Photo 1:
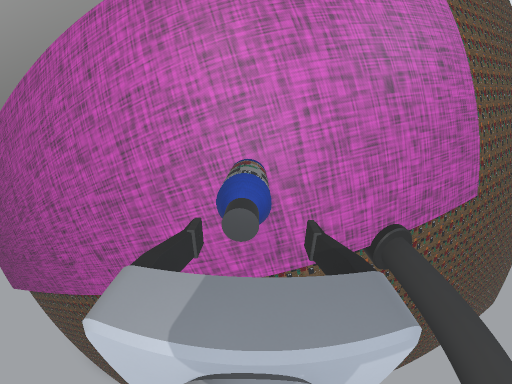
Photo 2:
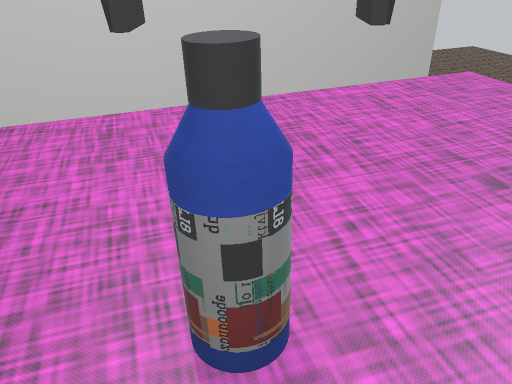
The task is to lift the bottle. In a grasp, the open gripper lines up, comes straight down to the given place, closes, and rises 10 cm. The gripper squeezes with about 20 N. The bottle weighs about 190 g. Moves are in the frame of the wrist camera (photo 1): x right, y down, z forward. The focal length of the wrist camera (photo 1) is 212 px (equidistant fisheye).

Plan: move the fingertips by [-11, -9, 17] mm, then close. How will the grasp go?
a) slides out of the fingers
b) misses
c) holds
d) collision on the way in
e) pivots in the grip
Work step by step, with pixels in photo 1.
Open fingertips: [195, 216] and [288, 218]
Their height above the table: 134 mm
Way in: clear.
The fingers overlap it by 15 mm from their tips.
Width at the pads: 27 mm
Once gripped, the pads press on it head-on.
Weight: about 190 g
Center of mass: [245, 190], 1 mm horizontally from the middle of where it's gripped
The pads can hold that.
Answer: c

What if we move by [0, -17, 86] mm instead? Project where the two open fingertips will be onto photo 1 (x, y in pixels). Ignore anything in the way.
[221, 202] and [288, 203]

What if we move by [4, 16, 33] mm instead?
[216, 241] and [300, 242]
